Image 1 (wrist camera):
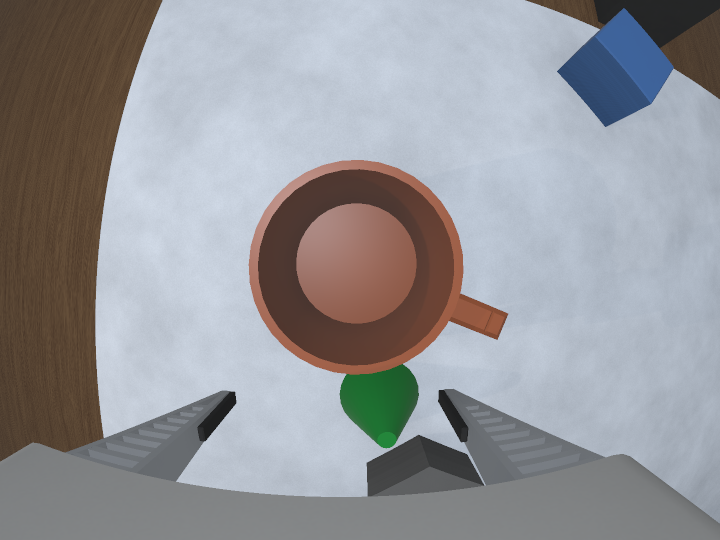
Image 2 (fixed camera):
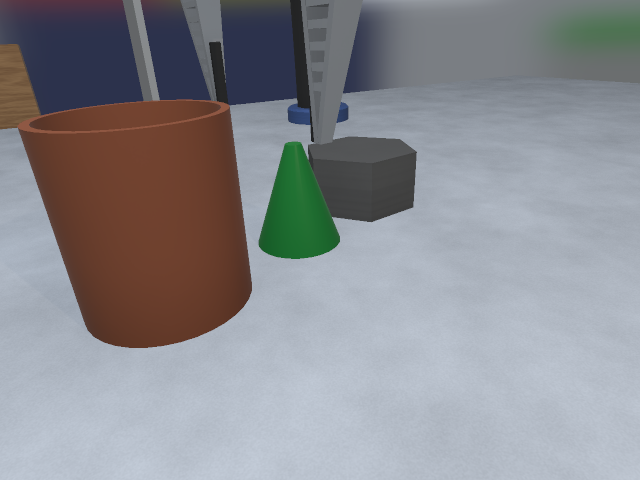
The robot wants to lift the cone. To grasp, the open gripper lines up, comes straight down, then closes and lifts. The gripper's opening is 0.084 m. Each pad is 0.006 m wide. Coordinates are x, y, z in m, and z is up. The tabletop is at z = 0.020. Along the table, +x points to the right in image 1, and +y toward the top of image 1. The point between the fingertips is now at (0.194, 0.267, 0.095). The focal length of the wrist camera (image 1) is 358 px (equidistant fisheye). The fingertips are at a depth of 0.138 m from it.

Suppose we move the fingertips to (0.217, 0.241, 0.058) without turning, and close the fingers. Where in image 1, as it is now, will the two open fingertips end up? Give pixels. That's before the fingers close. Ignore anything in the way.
(303, 418) and (461, 412)

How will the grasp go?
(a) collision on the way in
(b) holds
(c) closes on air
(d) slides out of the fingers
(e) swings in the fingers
b
